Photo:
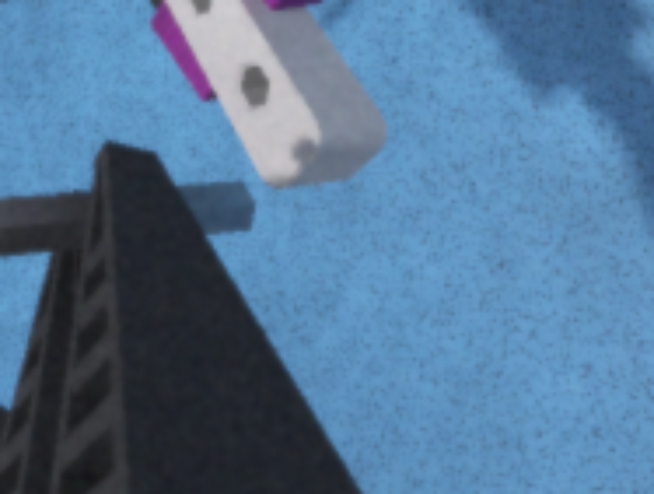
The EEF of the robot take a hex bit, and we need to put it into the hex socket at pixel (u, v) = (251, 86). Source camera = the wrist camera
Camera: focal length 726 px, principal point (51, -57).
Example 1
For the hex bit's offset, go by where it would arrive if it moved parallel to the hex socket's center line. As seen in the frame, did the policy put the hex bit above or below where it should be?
Below
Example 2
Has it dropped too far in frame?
Yes
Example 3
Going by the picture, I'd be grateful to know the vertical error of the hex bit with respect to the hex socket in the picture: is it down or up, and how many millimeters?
Down, 18.2 mm
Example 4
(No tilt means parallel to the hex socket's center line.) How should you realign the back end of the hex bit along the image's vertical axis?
Tilt it down
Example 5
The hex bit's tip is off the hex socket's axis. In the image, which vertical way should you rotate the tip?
Up
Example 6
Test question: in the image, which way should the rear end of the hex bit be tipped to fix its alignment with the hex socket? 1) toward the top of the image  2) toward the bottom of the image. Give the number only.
2
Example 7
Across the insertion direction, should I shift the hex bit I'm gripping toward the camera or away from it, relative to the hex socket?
I should shift it away from the camera.
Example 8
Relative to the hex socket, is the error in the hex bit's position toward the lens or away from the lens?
Toward the lens
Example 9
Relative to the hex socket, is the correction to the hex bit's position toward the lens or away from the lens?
Away from the lens
